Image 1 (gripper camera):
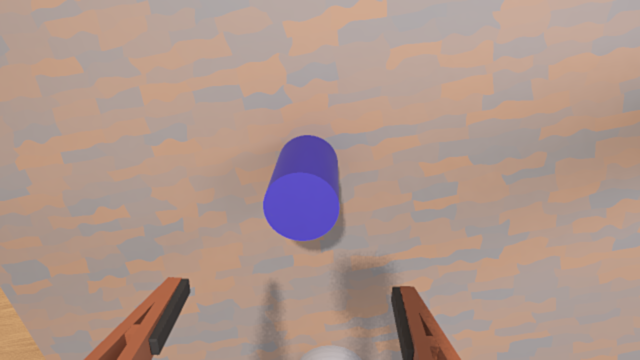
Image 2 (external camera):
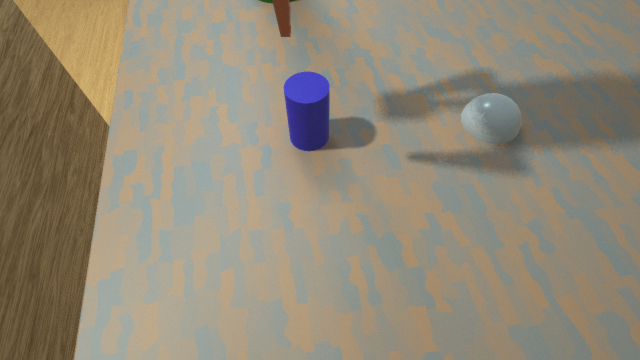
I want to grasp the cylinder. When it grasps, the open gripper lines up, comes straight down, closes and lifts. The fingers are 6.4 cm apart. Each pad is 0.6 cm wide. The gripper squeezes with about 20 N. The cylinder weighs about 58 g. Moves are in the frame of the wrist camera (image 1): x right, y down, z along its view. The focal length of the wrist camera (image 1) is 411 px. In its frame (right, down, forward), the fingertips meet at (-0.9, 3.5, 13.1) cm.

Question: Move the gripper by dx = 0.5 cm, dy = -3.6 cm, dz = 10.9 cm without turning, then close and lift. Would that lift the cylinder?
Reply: Yes

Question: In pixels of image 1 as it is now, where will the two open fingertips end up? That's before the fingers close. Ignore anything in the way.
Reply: (258, 175) and (367, 179)

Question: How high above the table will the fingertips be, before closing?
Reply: 1.6 cm

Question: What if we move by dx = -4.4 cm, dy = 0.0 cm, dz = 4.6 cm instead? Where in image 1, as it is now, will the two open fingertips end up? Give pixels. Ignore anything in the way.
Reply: (122, 257) and (270, 263)
